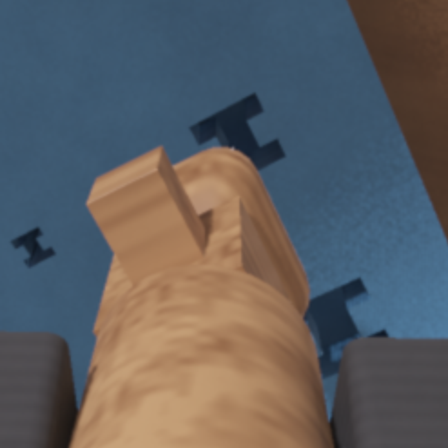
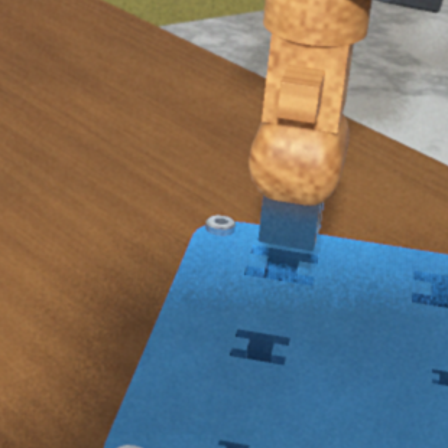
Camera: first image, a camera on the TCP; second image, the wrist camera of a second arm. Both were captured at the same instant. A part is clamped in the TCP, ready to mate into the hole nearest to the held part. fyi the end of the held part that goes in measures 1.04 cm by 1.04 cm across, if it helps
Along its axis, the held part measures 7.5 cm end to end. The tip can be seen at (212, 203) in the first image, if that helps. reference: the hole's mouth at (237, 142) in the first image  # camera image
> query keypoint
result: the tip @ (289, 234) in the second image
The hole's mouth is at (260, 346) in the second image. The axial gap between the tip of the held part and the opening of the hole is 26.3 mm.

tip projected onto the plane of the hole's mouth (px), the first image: (211, 137)
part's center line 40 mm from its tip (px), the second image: (314, 34)
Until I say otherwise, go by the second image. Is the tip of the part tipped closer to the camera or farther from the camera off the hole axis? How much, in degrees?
farther, 2 degrees
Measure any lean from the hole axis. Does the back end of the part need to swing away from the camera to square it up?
Yes
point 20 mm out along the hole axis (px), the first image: (242, 190)
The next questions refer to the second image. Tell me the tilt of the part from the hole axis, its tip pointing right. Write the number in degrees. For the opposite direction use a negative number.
0
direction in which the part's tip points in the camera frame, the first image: [0.07, -0.50, 0.86]
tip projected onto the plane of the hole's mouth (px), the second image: (274, 355)
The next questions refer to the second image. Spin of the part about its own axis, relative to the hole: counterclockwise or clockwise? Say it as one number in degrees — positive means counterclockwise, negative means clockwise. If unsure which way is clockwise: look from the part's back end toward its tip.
-1
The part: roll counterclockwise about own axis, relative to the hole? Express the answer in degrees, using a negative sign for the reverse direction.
-1
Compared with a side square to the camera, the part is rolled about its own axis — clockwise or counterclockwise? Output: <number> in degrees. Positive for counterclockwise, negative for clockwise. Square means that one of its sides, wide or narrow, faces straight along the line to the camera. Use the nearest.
-5
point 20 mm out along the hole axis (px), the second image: (271, 256)
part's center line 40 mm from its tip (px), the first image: (206, 362)
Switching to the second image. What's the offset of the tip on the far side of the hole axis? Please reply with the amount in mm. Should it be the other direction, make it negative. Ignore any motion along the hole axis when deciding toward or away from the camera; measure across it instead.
-2.7
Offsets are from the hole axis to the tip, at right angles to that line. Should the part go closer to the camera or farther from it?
Farther
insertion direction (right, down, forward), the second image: [-0.08, 0.93, 0.36]
